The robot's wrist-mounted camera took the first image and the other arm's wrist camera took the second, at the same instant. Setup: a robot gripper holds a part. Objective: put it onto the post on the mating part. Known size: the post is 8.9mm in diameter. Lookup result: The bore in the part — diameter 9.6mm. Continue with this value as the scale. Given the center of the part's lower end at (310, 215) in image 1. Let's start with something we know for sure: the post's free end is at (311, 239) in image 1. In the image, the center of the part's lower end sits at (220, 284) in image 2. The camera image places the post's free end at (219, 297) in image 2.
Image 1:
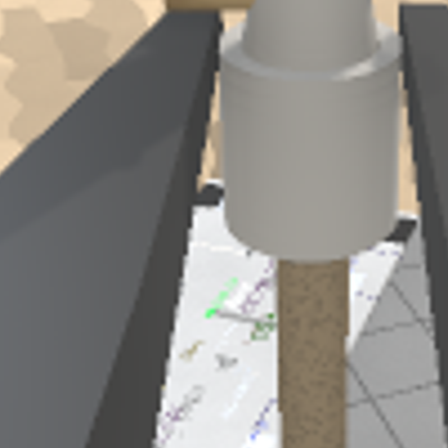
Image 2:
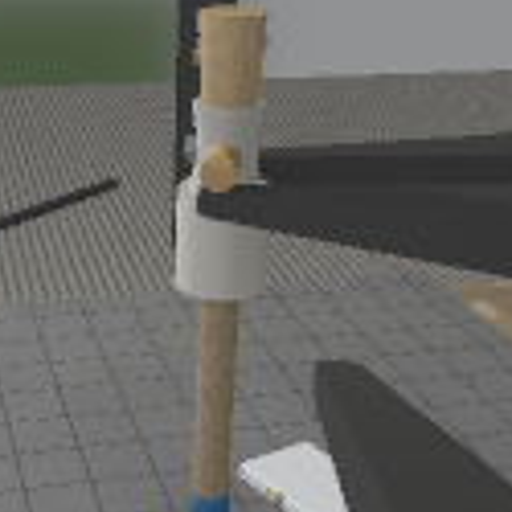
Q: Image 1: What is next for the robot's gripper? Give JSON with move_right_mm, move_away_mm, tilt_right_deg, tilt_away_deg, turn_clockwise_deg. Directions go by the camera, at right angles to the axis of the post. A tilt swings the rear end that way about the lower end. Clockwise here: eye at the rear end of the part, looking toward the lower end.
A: {"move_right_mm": 0.1, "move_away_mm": 0.0, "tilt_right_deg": 0, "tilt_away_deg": 0, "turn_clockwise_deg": 0}

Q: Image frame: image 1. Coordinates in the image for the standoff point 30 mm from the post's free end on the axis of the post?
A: (310, 4)

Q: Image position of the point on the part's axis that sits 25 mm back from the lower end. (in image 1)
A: (310, 19)

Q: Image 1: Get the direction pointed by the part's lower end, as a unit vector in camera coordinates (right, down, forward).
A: [0.00, 0.91, 0.40]

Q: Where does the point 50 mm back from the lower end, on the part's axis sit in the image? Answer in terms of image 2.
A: (231, 53)

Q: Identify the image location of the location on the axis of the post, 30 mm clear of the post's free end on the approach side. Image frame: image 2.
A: (226, 167)

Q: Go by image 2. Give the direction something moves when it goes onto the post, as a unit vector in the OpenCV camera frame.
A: [-0.01, 0.87, 0.50]

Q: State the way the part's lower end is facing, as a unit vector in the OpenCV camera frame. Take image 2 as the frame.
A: [-0.01, 0.87, 0.50]

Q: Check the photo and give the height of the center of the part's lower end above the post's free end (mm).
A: 3.3 mm

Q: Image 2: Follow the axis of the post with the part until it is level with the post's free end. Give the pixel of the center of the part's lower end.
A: (219, 297)

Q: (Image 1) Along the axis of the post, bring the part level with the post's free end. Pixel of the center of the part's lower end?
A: (311, 239)
